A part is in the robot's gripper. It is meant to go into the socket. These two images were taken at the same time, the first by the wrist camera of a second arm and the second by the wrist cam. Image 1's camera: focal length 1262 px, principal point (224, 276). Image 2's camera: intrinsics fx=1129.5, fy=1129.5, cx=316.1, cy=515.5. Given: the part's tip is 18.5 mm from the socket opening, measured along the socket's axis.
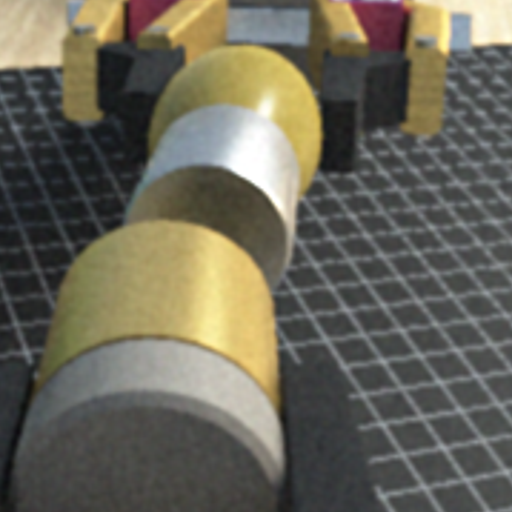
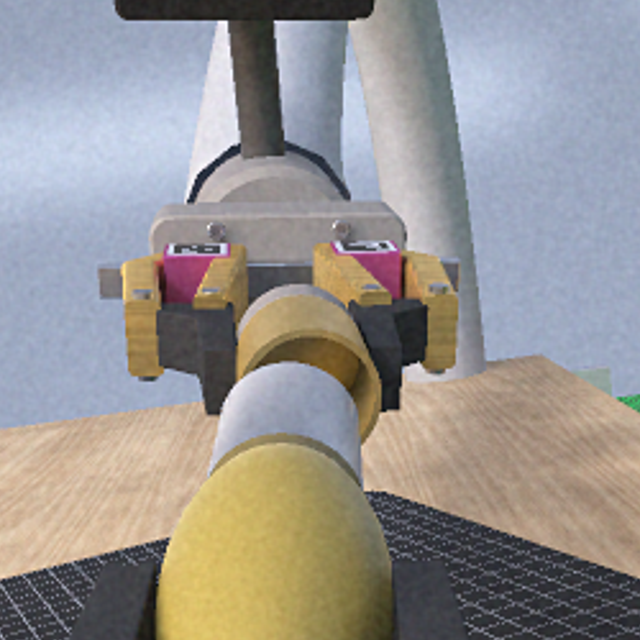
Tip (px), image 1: (206, 243)
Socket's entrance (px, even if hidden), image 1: (165, 320)
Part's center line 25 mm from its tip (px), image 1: (222, 185)
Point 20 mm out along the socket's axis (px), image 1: (171, 249)
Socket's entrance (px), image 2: (310, 399)
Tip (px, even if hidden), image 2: (289, 425)
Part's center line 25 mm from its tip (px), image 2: (284, 494)
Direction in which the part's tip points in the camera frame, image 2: [0.01, -0.47, 0.88]
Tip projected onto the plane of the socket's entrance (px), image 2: (284, 392)
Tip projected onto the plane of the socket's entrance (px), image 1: (203, 308)
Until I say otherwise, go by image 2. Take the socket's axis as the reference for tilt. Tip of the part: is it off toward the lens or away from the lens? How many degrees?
Toward the lens, 3°
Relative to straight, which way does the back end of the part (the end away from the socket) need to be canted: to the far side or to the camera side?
Camera side
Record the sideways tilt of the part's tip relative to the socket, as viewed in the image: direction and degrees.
Right, 6°
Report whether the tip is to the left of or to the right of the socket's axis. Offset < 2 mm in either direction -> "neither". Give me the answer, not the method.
Left
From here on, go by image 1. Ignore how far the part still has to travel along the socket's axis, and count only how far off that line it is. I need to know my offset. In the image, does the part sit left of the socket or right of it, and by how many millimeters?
Right of it, 4.5 mm
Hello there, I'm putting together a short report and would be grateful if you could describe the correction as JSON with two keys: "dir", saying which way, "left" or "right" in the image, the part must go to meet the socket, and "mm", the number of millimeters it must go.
{"dir": "left", "mm": 4.5}
